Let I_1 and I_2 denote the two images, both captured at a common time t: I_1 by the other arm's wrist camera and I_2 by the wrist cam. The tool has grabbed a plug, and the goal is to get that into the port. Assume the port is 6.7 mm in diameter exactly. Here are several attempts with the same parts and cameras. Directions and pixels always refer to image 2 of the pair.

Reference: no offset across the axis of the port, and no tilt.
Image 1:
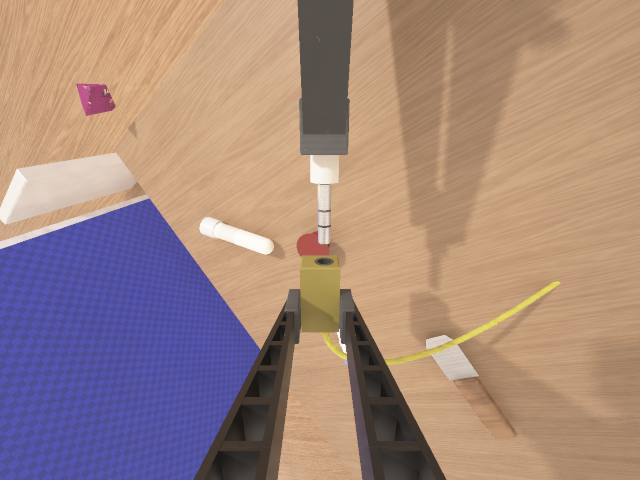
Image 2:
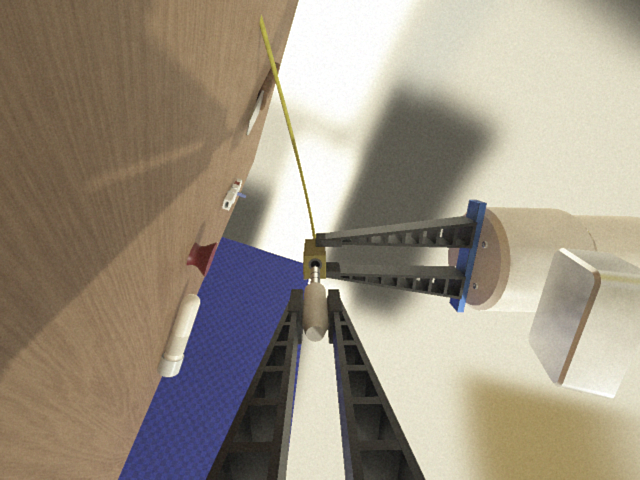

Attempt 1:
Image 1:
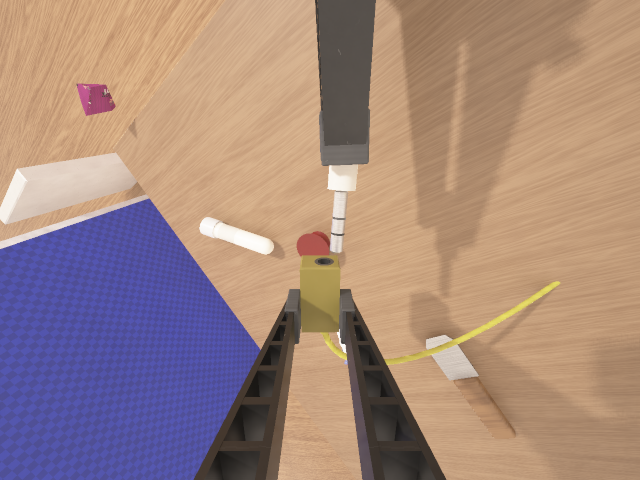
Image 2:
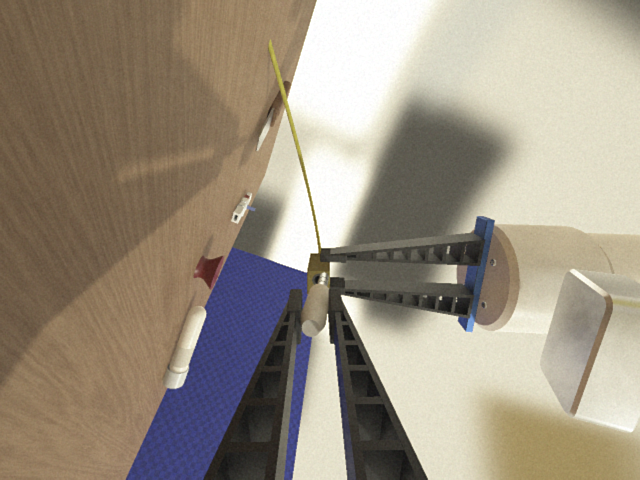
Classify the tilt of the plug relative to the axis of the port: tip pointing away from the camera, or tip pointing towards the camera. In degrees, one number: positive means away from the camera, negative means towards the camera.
4
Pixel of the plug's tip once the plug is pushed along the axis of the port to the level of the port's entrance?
[324, 272]

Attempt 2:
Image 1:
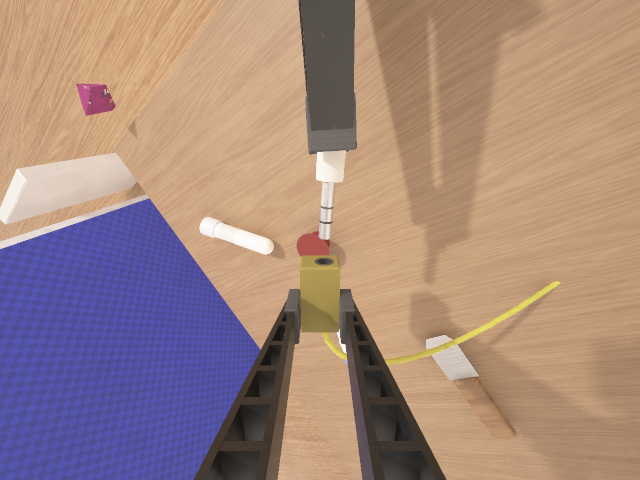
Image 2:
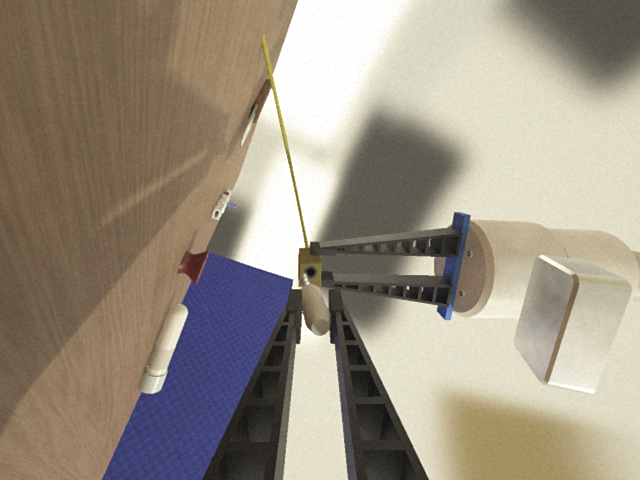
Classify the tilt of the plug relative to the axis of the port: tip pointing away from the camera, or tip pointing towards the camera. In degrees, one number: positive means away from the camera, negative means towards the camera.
3
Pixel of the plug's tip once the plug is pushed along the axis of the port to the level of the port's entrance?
[303, 271]

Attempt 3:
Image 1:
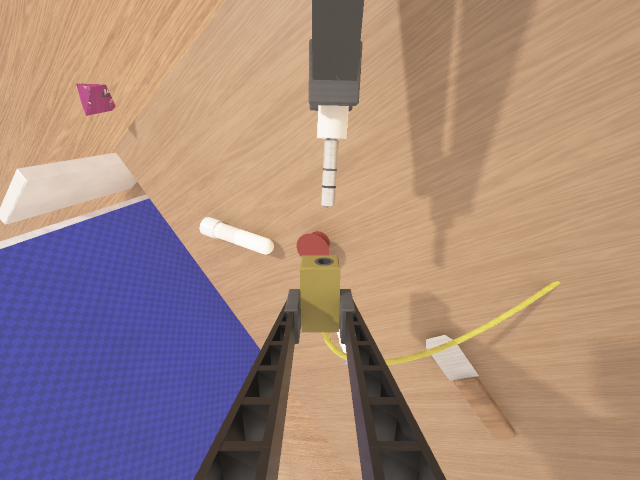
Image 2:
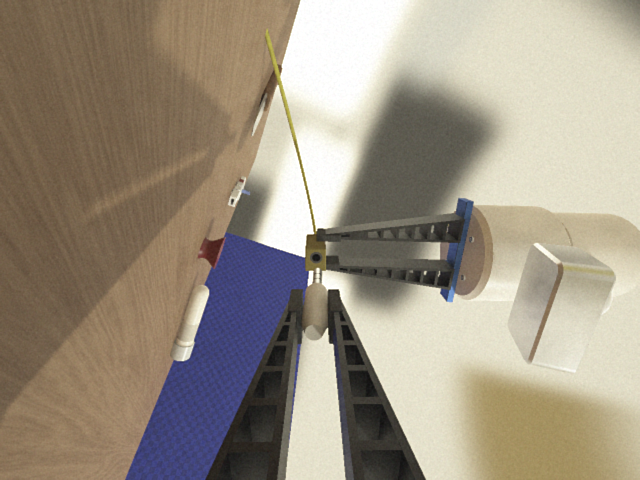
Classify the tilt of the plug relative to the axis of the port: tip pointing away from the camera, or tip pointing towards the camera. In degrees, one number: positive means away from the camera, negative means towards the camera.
3
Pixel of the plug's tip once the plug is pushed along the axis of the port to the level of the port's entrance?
[317, 255]

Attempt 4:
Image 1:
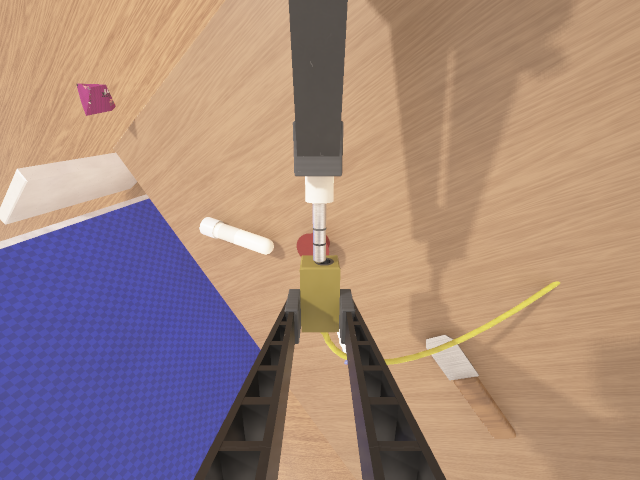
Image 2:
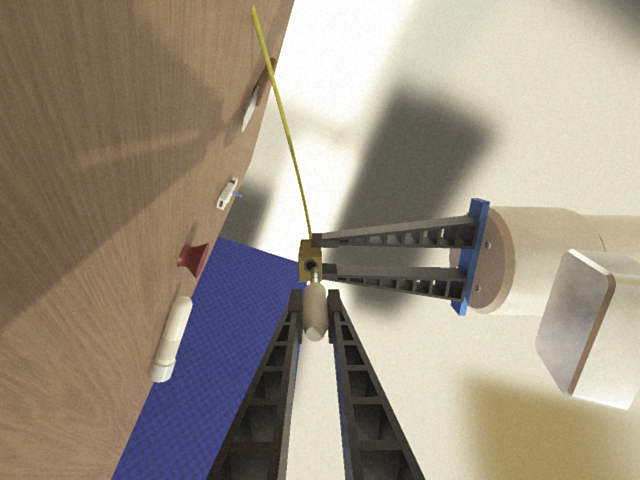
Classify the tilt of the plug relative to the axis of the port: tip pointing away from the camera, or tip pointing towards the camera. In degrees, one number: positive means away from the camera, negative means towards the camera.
0
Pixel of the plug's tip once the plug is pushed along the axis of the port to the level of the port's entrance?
[315, 269]
